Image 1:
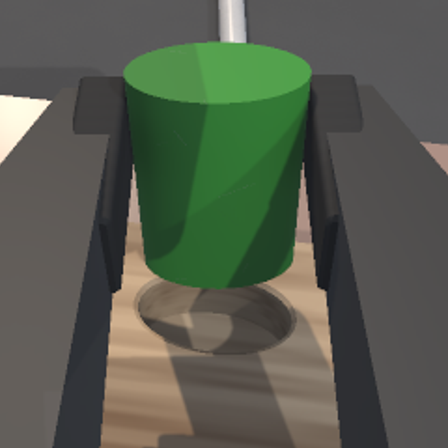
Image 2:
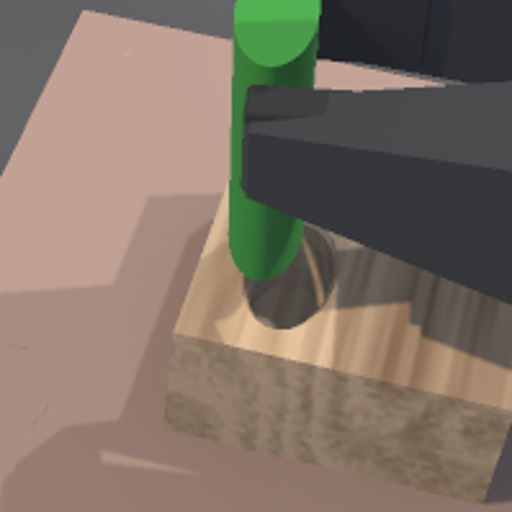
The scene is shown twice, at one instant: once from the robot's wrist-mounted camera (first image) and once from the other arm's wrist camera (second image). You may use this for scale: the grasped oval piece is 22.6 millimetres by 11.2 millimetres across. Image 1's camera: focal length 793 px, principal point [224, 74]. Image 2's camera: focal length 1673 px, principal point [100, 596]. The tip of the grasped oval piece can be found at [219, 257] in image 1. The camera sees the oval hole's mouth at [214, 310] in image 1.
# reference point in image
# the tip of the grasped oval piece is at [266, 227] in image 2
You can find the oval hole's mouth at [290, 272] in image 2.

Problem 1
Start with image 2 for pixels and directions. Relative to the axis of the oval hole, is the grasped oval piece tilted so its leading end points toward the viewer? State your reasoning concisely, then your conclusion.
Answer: Leading end at [266, 227]
30 mm back along its center line: [274, 60]
If it were straight, that would be at [293, 57]
The difference has a component of 4.9 px toward the viewer
At about 4.52 px/mm, that's 4.9 / 4.52 = 1.1 mm
Its top leans asin(1.1 / 30) = 2° that way, so its leading end points away from the viewer
So: No

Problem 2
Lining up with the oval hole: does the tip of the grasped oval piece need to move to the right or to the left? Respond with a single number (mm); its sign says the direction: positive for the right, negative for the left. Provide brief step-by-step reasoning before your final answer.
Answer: Leading end at [266, 227], oval hole at [290, 272]
Gap along the axis ≈ 7.8 mm
Pushed straight in, it lands at [260, 266]
Its miss has a component of 31.4 px to the left
Scale that way ≈ 6.54 px/mm
Offset = 31.4 / 6.54 = 4.8 mm
So: 4.8

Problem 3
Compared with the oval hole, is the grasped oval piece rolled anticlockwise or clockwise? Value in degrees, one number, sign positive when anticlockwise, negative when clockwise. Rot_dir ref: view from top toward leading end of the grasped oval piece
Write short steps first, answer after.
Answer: Across its leading end, its midline runs from [229, 224] to [303, 230]
Matched to the oval hole, that would run from [230, 221] to [302, 233]
So it's rolled about 7° anticlockwise
So: 7
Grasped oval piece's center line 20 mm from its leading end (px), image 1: [218, 169]
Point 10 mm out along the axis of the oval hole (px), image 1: [216, 278]
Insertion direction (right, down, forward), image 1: [-0.03, 0.69, 0.72]
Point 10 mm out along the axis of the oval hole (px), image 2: [299, 222]
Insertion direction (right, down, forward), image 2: [-0.04, 0.59, 0.81]
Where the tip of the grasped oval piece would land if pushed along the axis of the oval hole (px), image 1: [217, 282]

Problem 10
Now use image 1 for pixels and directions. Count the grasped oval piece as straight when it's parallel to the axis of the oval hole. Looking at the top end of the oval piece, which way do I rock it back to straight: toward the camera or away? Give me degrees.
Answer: Toward the camera, 5°
